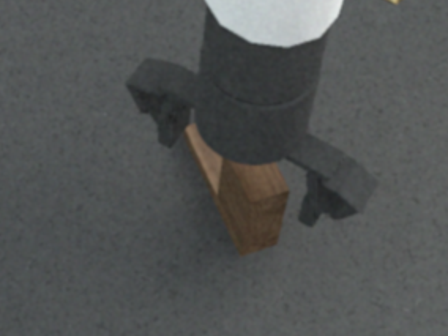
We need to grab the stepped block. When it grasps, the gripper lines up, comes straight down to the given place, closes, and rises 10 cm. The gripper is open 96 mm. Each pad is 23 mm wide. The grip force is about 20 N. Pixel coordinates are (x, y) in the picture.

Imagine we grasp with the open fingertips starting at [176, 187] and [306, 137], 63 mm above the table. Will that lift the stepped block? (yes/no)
yes
